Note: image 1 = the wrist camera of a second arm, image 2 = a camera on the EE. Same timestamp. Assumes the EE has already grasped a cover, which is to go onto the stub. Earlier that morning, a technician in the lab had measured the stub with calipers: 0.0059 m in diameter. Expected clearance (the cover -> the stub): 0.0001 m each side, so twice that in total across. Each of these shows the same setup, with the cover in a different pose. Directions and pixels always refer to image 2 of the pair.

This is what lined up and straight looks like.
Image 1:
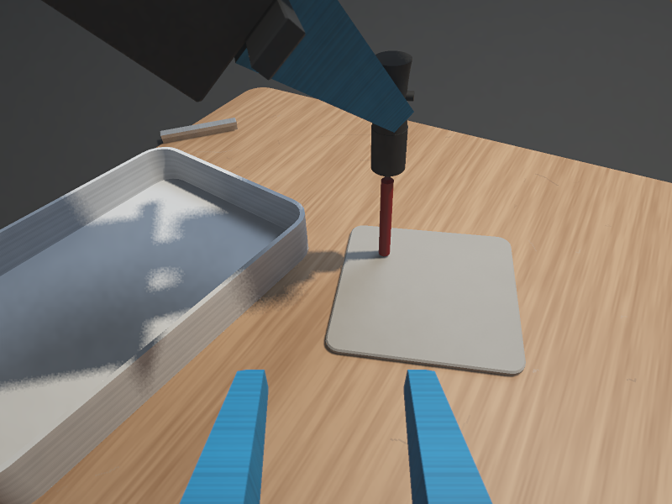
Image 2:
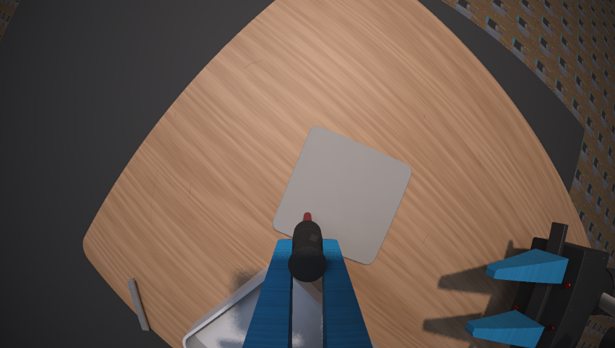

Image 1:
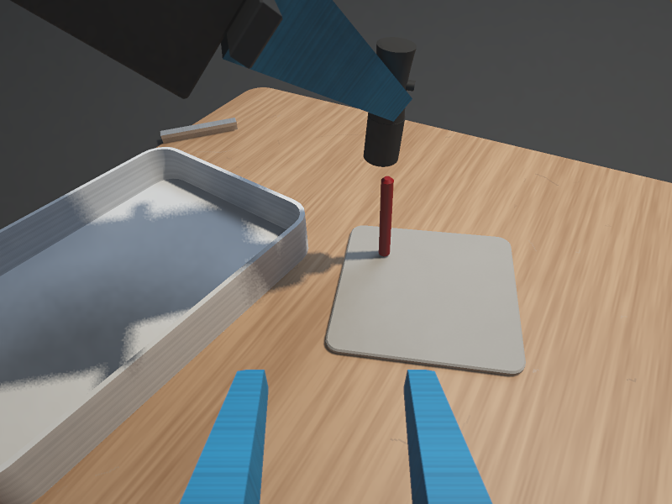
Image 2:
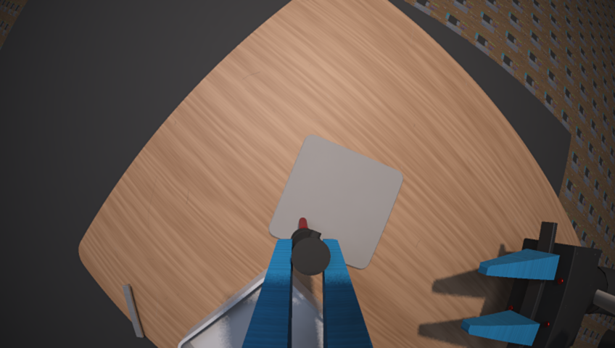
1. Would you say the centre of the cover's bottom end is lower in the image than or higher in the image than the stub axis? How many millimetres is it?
3.5 mm lower
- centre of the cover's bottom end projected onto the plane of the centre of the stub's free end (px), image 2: (303, 237)
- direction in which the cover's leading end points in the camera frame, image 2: [-0.06, 0.13, 0.99]

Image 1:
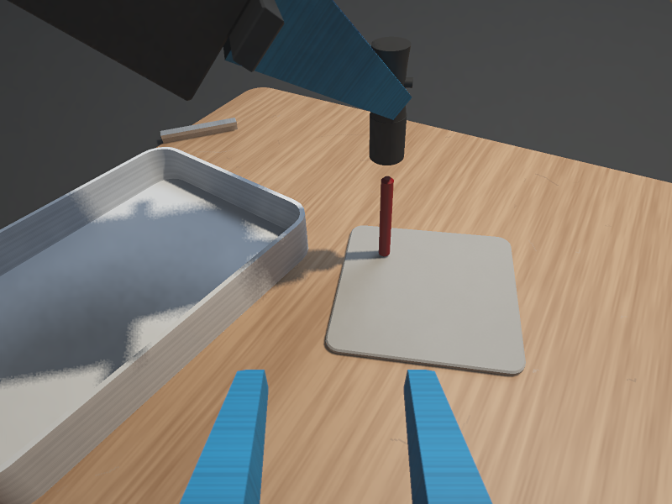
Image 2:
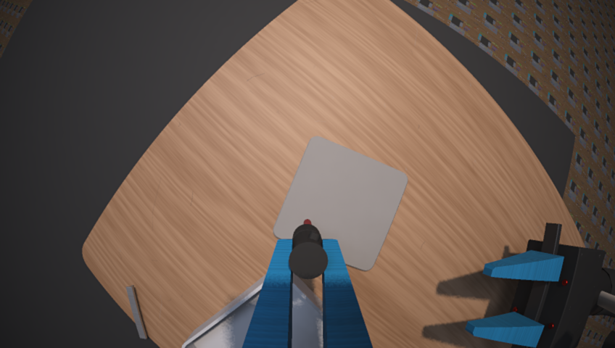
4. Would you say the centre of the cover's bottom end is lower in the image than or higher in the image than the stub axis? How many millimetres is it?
0.4 mm lower
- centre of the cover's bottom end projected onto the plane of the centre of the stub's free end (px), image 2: (306, 234)
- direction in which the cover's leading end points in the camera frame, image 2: [-0.02, 0.05, 1.00]

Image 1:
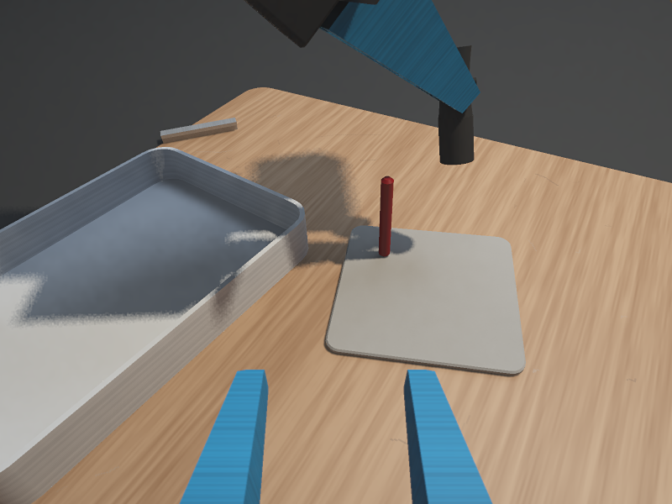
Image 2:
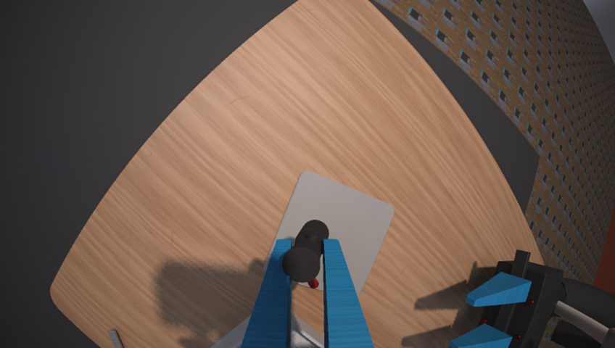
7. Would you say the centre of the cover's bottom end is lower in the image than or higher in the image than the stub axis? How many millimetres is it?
33.1 mm higher
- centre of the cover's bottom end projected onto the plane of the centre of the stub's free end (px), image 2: (313, 231)
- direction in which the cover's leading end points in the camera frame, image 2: [0.14, -0.04, 0.99]

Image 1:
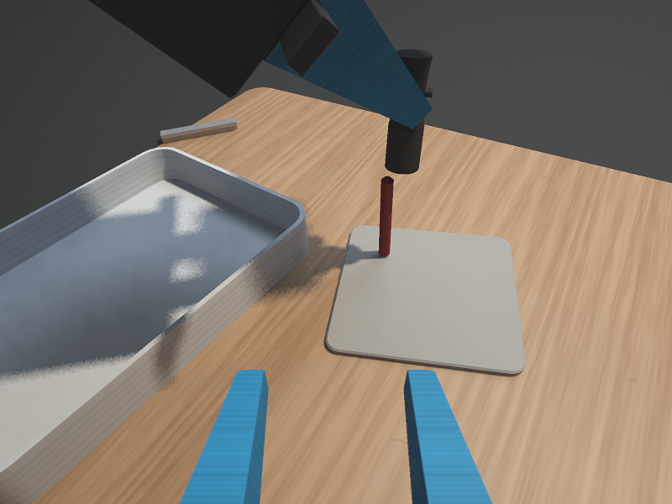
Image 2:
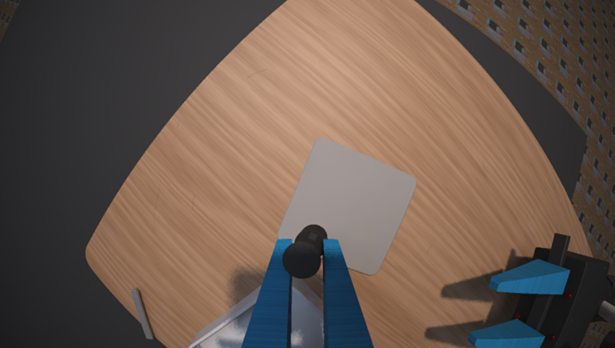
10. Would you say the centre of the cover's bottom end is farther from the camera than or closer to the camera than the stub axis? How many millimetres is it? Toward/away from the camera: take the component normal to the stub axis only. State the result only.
6.5 mm closer
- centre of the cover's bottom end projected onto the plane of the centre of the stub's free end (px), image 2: (313, 235)
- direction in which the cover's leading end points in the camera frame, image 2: [0.12, 0.05, 0.99]

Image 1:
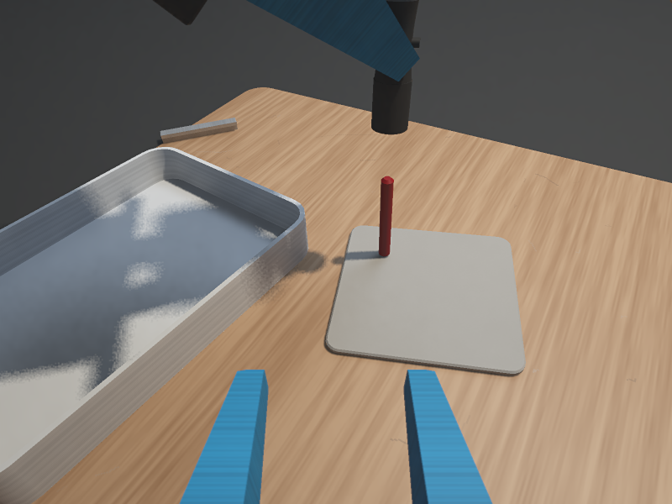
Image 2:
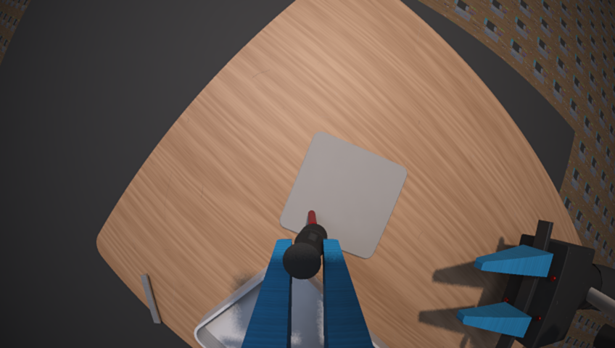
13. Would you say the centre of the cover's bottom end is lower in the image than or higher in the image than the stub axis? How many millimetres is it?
0.1 mm lower
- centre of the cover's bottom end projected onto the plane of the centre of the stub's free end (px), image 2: (312, 226)
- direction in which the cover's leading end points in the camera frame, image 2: [0.11, 0.03, 0.99]
